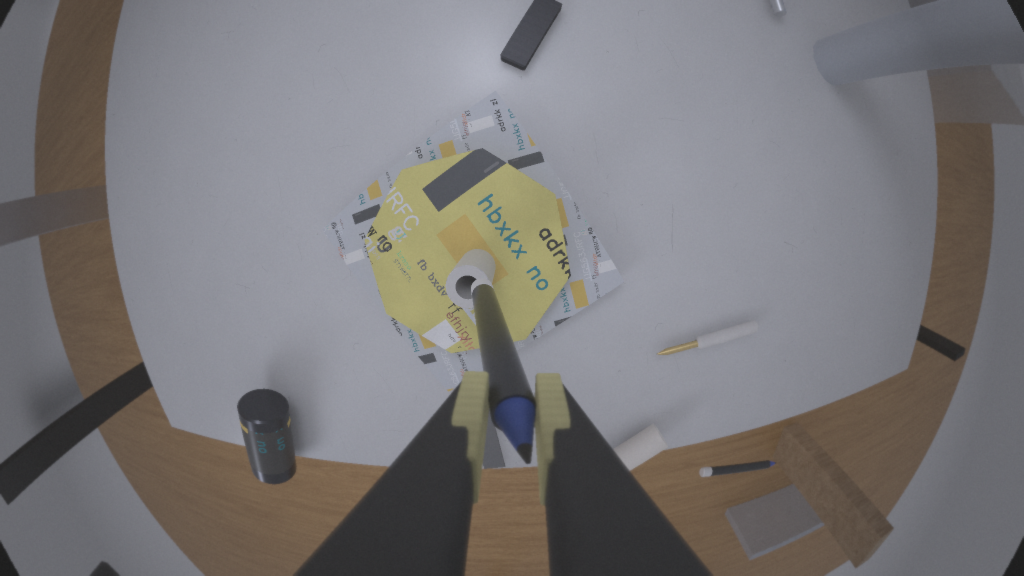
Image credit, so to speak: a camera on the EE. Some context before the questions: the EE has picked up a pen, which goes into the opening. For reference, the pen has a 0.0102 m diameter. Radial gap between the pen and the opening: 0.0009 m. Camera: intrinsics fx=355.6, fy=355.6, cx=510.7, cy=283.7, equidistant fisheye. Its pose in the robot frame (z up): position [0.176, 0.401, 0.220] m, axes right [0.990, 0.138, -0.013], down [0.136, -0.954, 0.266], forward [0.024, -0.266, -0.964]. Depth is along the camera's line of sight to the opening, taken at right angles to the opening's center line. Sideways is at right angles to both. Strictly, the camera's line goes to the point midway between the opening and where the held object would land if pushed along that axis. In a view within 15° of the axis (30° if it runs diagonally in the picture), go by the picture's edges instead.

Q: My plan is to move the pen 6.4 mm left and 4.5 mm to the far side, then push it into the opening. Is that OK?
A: Not yet. Tilt the pen's tail end 8.5 degrees left and 3.8 degrees to the far side, pivoting on its leading end. Then make that move, and slide it straight in.

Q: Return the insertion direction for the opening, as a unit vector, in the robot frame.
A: [0.00, 0.00, -1.00]

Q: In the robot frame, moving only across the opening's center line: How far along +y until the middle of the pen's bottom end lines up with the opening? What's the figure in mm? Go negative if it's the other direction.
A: -2.7

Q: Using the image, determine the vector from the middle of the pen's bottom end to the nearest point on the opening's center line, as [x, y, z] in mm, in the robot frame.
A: [-7.3, -2.7, 0.0]

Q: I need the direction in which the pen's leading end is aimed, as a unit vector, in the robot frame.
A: [-0.16, -0.02, -0.99]

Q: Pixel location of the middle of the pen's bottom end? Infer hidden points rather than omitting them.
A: (481, 288)

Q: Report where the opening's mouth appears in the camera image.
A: (467, 287)

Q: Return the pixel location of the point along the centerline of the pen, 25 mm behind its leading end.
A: (486, 305)

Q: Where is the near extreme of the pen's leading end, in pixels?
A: (485, 280)

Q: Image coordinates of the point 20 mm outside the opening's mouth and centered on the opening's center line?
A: (461, 300)

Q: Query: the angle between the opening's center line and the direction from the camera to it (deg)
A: 17.7

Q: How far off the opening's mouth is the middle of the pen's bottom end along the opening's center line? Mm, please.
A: 7.1 mm

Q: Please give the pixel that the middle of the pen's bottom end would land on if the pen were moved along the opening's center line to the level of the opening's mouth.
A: (483, 284)

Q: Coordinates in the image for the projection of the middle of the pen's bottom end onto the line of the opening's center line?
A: (465, 291)
